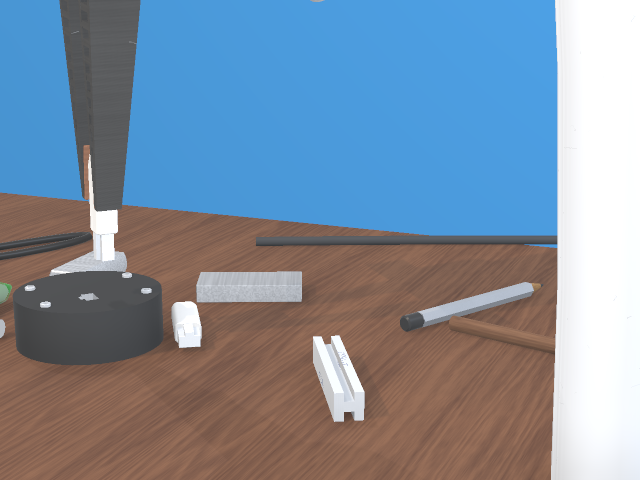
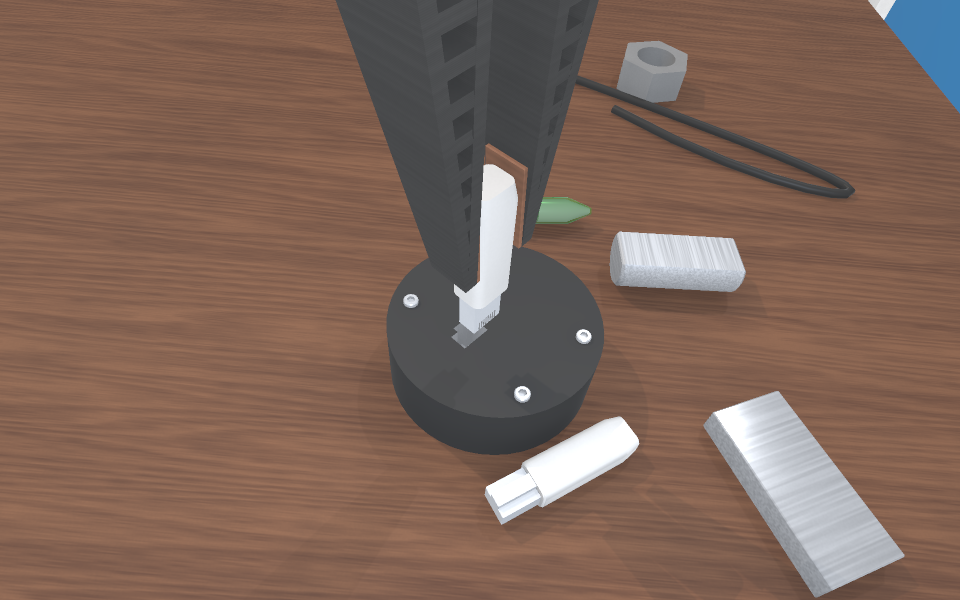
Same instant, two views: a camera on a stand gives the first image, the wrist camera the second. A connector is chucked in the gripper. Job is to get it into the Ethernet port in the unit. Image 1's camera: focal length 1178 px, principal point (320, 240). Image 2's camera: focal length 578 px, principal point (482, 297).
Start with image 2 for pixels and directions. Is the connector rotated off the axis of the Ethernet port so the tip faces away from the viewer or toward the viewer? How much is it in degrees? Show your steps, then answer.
If it were straight, the connector would be seen about 38° from end-on
It's seen about 36° from end-on
Its rear end leans 38 - 36 = 2° toward the viewer, so its tip points away from the viewer
Final answer: Away, 2 degrees

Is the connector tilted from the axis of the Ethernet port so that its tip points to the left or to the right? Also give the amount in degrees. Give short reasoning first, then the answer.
Tip at (479, 317)
50 mm back along its center line: (486, 202)
If it were straight, that would be at (490, 198)
The difference has a component of 4.5 px to the left
At about 3.92 px/mm, that's 4.5 / 3.92 = 1.1 mm
Its rear end leans asin(1.1 / 50) = 1° that way, so its tip points to the right
Final answer: Right, 1 degree

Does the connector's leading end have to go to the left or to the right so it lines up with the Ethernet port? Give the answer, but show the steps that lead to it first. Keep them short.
Tip at (479, 317), Ethernet port at (469, 333)
Gap along the axis ≈ 21.9 mm
Pushed straight in, it lands at (475, 355)
Its miss has a component of 7.9 px to the right
Scale that way ≈ 2.81 px/mm
Offset = 7.9 / 2.81 = 2.8 mm
Final answer: Left

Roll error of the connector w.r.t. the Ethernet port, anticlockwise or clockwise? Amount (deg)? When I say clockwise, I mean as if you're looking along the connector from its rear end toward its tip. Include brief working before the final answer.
Across its tip, its midline runs from (469, 310) to (489, 325)
Matched to the Ethernet port, that would run from (469, 310) to (489, 325)
So it's rolled about 0°
Final answer: 0 degrees

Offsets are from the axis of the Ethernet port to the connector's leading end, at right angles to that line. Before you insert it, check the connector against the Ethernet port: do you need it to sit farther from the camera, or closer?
Farther
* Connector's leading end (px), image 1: (105, 258)
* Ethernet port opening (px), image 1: (89, 296)
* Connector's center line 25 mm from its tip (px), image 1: (103, 212)
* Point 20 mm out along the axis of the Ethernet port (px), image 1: (87, 261)
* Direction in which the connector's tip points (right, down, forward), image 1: [-0.01, 0.96, 0.28]
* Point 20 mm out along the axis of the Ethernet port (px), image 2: (472, 298)
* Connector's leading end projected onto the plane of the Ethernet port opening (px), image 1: (107, 297)
